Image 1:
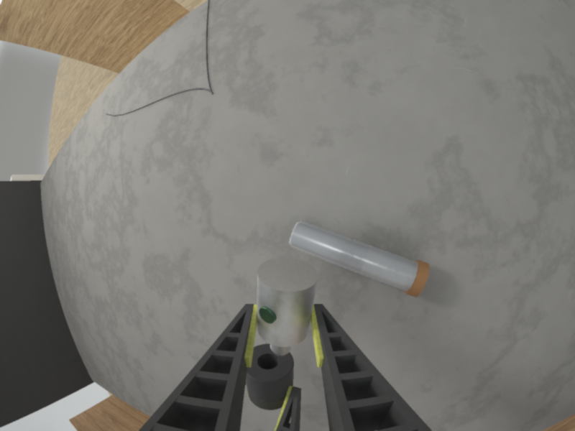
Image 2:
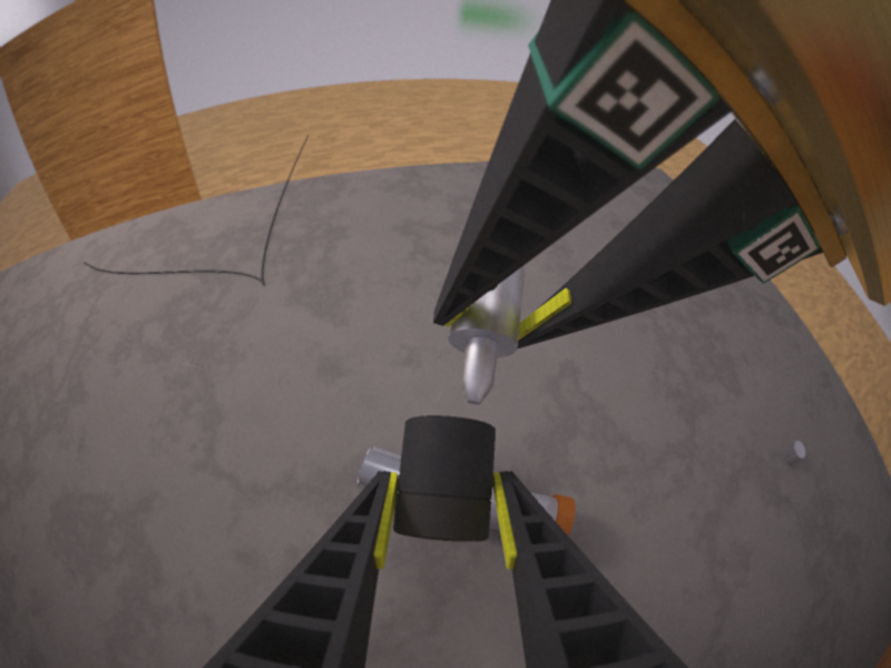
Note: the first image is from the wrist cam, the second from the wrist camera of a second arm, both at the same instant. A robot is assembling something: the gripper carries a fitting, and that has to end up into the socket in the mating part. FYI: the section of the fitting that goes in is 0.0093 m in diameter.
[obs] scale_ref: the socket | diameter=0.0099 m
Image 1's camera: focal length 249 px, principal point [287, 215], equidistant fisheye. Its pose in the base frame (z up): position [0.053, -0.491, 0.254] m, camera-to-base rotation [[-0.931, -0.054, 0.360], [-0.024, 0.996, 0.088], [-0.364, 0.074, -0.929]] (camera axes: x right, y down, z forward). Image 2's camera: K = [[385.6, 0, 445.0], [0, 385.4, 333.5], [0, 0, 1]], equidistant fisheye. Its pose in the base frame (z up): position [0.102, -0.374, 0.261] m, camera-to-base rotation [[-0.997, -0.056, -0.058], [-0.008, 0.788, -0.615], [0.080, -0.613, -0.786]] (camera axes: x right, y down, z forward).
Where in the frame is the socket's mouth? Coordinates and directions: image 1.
[267, 361]
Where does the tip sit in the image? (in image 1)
[280, 353]
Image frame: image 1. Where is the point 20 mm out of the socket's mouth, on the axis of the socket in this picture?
[265, 331]
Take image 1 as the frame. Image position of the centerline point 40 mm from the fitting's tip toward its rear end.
[286, 282]
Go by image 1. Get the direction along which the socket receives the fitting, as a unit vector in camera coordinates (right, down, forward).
[0.00, 0.95, 0.31]
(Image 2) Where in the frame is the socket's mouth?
[450, 426]
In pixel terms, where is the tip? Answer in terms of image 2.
[473, 402]
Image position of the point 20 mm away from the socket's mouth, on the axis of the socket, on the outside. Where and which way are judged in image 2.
[456, 355]
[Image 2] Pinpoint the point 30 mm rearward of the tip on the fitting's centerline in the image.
[488, 306]
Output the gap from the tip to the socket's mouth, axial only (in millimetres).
7.4 mm
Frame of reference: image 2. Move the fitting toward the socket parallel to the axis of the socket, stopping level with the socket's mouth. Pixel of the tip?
[471, 429]
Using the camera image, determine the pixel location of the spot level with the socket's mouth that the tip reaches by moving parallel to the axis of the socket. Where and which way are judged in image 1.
[280, 363]
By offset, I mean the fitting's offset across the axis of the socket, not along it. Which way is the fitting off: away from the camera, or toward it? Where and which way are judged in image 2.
away
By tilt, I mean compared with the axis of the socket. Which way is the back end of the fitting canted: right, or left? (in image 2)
It's canted right.
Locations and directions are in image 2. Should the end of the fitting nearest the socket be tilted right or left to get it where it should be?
right
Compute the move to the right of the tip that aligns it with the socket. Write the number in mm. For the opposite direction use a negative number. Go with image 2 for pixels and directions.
-5.7
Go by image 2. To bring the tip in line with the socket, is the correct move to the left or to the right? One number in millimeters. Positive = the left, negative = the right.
+5.7
